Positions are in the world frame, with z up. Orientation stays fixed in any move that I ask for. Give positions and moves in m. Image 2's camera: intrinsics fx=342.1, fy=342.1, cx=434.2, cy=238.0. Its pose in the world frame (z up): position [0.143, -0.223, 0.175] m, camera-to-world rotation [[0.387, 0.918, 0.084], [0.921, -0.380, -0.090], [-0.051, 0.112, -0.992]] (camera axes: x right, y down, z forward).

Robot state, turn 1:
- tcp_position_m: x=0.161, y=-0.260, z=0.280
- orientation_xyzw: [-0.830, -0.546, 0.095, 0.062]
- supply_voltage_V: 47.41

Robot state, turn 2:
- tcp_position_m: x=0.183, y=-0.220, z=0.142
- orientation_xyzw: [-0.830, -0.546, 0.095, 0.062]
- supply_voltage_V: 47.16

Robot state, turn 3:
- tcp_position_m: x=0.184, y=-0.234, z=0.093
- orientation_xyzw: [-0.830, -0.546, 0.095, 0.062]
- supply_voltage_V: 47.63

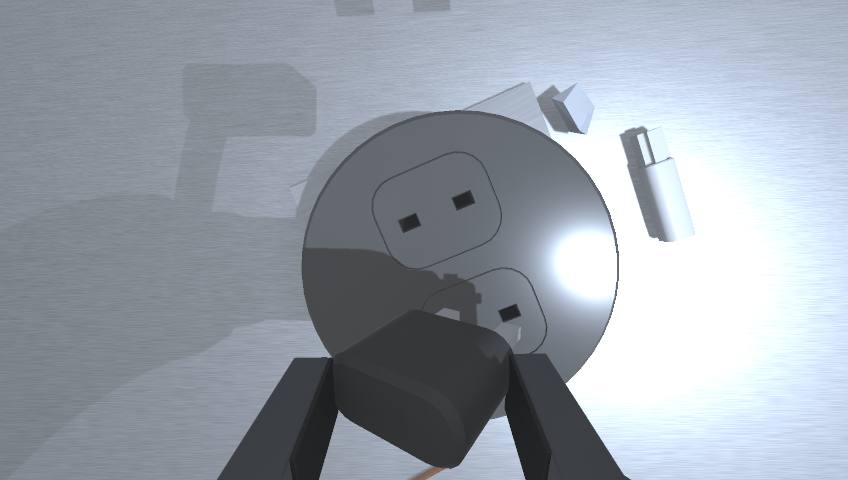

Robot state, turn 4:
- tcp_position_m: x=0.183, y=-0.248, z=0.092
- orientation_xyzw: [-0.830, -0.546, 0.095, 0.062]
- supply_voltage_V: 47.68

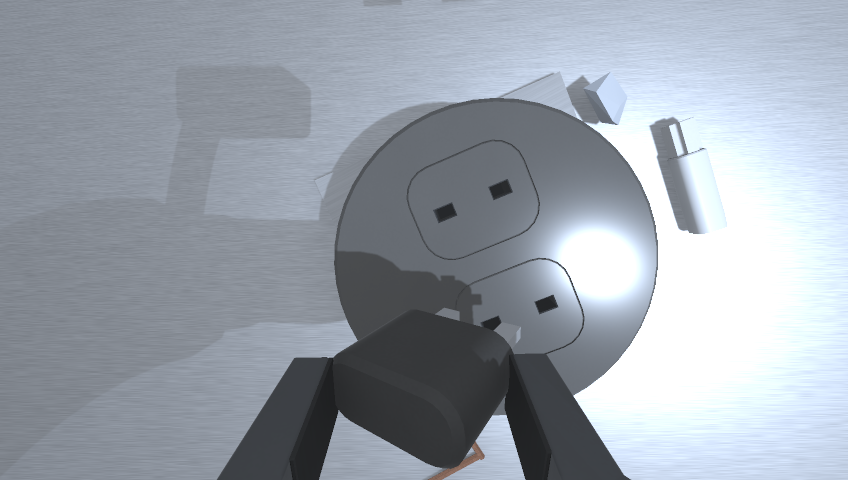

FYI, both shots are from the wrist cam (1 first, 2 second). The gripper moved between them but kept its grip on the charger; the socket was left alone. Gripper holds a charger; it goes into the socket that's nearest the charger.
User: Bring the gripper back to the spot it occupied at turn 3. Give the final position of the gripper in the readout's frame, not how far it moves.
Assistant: x=0.184, y=-0.234, z=0.093
